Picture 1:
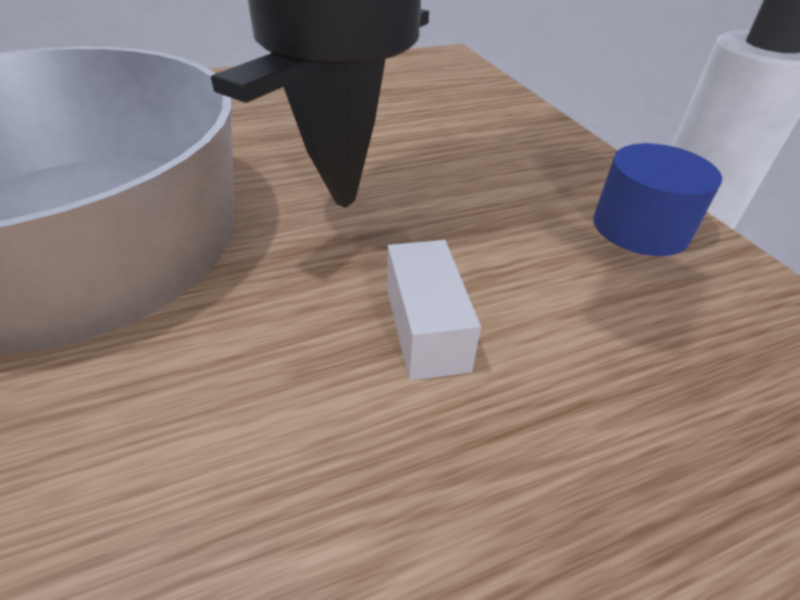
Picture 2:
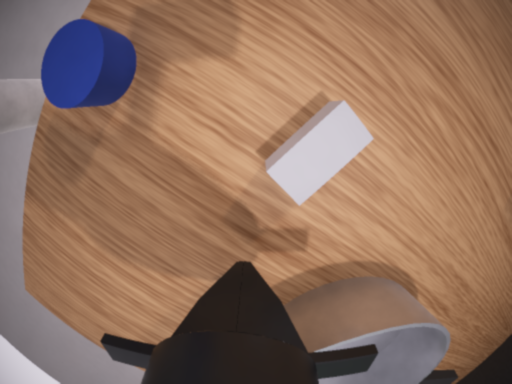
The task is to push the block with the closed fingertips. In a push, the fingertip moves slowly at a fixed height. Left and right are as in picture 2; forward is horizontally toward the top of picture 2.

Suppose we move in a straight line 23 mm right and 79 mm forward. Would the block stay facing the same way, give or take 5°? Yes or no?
No

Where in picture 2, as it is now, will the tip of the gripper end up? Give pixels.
(285, 135)

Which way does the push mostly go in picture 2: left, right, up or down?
up

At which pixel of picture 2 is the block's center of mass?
(316, 149)
